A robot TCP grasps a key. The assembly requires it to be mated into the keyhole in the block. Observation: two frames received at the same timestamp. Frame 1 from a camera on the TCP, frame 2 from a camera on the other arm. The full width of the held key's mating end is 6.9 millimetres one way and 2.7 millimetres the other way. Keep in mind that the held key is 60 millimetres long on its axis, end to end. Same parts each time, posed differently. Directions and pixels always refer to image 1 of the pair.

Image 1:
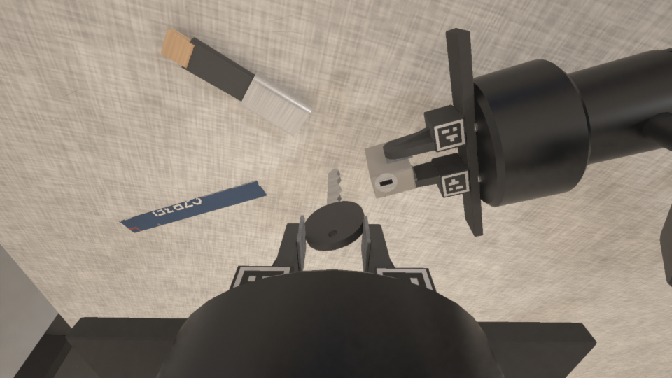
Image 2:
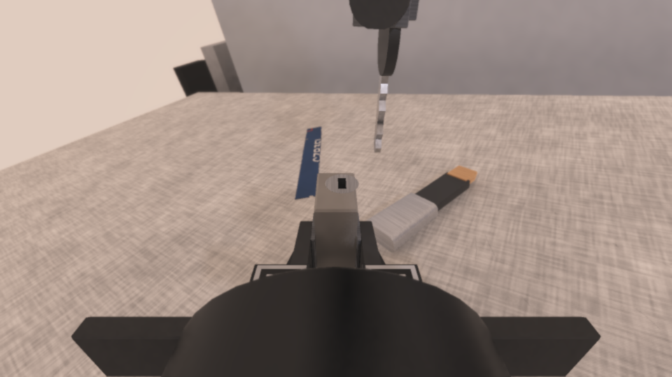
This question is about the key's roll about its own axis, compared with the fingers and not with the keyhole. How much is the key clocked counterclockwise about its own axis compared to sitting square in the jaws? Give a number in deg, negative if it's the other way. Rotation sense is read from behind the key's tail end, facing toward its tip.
+19

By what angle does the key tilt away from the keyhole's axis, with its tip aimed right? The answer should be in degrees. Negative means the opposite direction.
0

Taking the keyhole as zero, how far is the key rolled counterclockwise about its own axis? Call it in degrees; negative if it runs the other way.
0
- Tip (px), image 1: (335, 171)
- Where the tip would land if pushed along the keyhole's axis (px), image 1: (335, 170)
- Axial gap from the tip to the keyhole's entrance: 0.1 mm

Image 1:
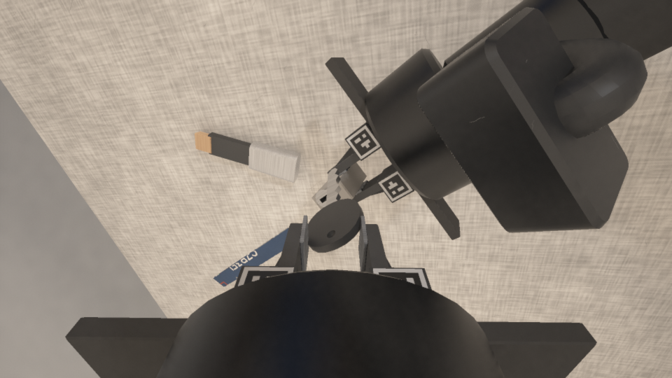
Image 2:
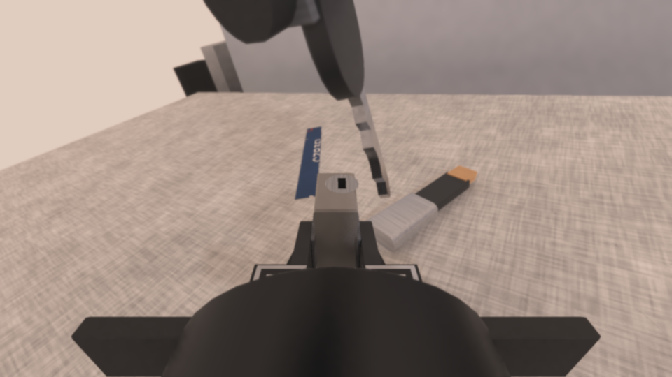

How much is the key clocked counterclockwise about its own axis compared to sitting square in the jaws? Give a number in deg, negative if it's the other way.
+30

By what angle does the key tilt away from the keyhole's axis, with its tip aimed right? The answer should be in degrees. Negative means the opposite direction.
-17

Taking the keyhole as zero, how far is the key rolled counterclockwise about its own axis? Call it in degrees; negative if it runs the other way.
-11
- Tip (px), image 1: (334, 170)
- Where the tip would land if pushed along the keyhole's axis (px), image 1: (340, 164)
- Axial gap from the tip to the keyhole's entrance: 11.9 mm

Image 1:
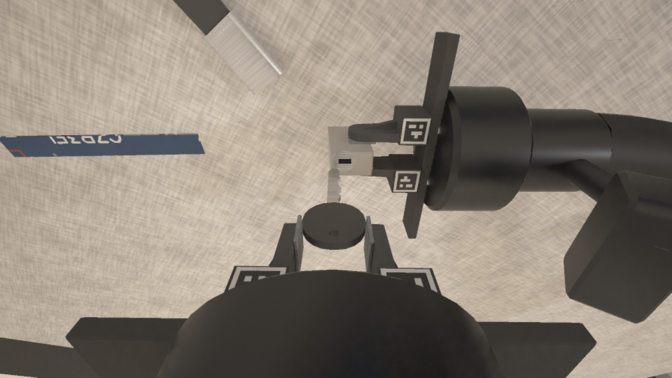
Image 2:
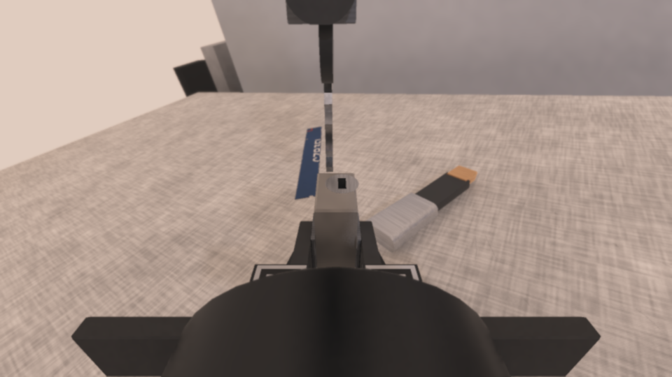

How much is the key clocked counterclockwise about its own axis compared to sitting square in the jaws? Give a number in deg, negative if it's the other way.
0

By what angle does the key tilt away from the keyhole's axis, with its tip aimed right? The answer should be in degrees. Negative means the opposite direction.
+4

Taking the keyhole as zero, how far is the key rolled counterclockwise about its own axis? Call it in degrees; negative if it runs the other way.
0
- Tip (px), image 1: (334, 170)
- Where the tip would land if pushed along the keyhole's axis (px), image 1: (334, 168)
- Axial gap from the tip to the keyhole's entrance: 2.1 mm

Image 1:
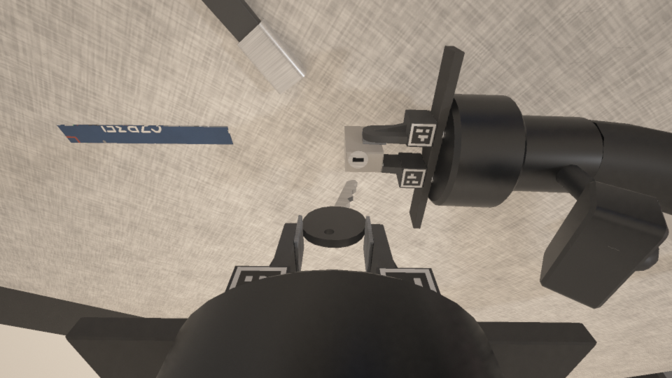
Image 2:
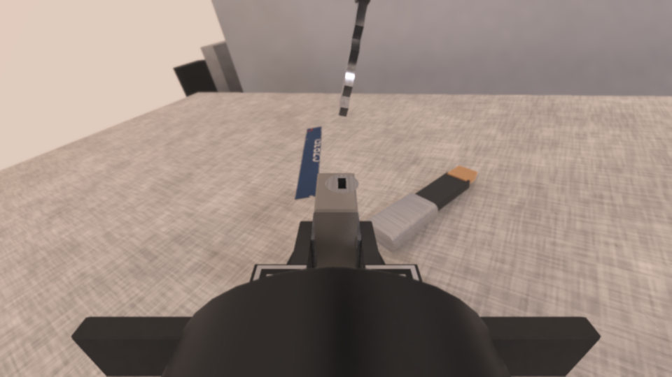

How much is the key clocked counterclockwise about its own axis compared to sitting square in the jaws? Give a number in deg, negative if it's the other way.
+1

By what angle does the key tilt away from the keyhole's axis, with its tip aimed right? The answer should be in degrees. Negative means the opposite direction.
+12

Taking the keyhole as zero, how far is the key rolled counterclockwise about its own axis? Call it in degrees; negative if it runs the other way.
+2
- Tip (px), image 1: (353, 182)
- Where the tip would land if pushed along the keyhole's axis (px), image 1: (351, 159)
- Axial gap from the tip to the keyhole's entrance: 25.5 mm

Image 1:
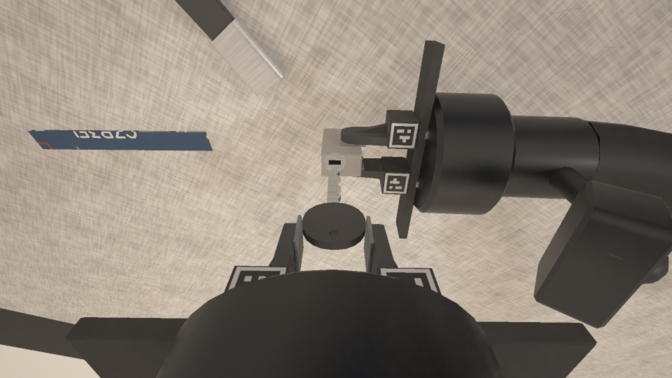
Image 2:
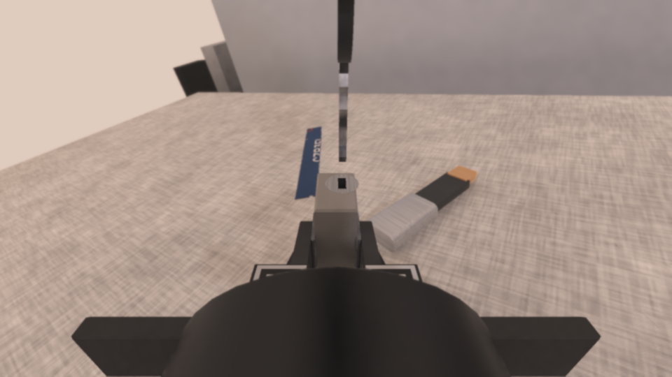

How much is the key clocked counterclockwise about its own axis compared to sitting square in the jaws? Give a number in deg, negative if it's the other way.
0

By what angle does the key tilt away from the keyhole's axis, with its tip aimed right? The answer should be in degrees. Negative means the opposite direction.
0

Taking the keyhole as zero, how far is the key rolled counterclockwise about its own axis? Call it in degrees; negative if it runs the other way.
0
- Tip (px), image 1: (334, 170)
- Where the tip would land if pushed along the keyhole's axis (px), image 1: (334, 162)
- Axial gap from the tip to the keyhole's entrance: 10.1 mm

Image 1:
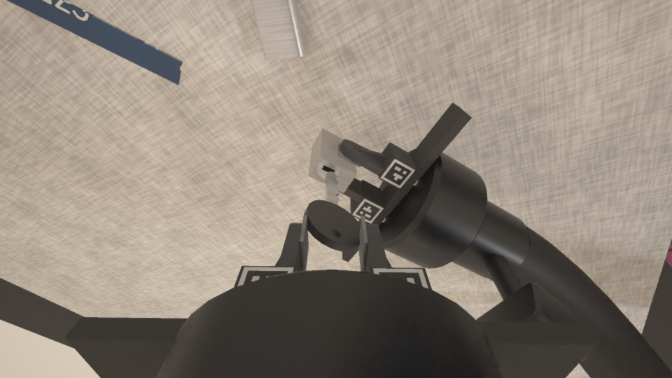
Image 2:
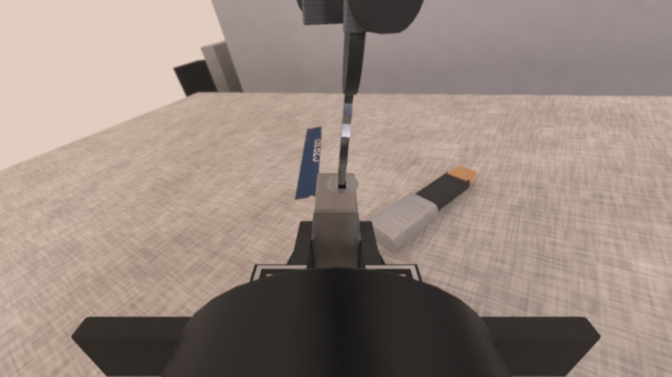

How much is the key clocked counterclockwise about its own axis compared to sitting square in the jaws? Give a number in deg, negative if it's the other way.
-28

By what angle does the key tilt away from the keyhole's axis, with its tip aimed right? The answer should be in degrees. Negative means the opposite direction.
-1

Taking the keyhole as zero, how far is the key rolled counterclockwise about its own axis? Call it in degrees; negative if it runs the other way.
+1
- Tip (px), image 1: (331, 173)
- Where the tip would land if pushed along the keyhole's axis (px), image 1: (331, 172)
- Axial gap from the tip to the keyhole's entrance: 1.9 mm
